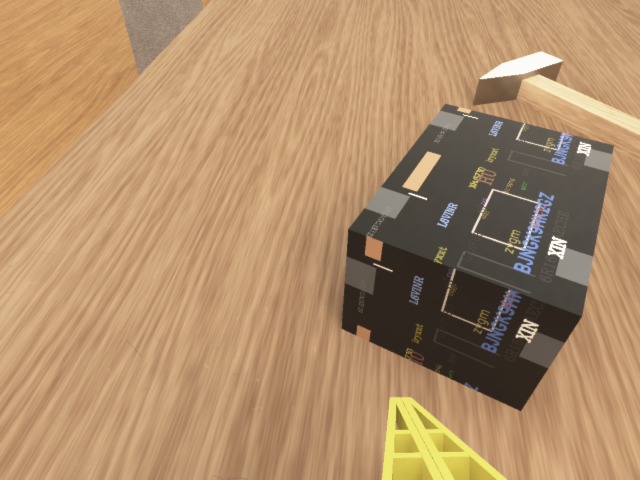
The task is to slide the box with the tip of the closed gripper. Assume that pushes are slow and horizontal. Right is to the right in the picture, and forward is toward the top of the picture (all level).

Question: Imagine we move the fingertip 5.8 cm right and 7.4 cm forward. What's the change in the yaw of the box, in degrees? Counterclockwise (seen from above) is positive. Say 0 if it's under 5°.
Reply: 12

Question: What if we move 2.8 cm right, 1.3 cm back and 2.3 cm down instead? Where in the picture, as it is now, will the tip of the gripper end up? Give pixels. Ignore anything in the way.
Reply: (479, 476)

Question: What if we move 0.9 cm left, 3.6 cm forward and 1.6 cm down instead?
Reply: (360, 338)

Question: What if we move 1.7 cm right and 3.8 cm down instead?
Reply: (431, 454)

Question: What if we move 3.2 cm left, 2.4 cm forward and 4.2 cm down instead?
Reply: (304, 399)

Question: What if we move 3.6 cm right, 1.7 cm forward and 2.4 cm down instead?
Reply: (479, 395)

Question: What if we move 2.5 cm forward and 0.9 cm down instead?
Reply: (388, 353)

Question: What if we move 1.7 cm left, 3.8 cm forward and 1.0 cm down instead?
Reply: (341, 327)

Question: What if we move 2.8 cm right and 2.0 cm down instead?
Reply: (472, 433)
